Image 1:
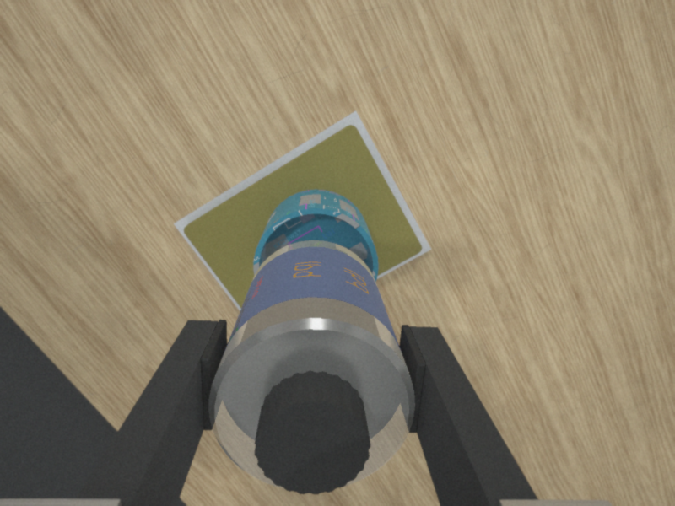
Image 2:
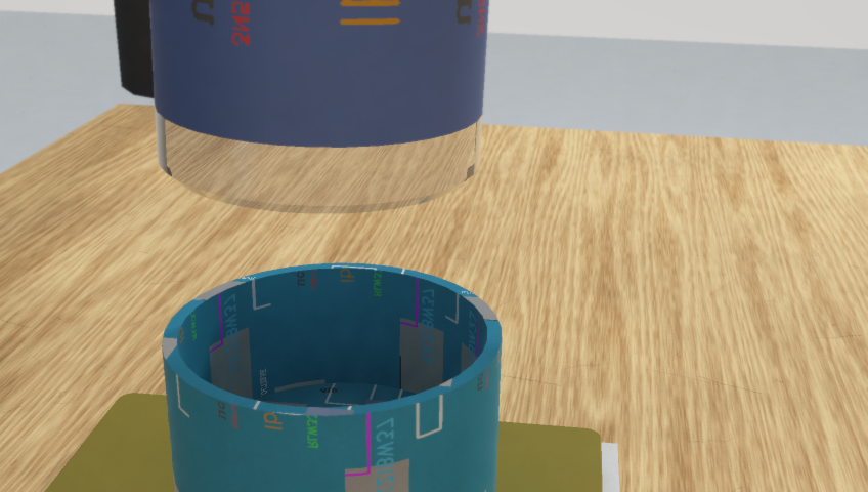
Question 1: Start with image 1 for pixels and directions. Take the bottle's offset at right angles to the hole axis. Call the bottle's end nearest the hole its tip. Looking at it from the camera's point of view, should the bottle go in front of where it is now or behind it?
front
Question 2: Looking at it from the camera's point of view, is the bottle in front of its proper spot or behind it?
behind
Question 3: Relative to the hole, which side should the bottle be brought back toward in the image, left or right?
Right
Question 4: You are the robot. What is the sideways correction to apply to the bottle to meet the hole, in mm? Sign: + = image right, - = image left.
+0.7 mm
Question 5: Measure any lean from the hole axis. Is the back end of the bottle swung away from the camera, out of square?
No
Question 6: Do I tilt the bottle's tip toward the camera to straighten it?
Yes.
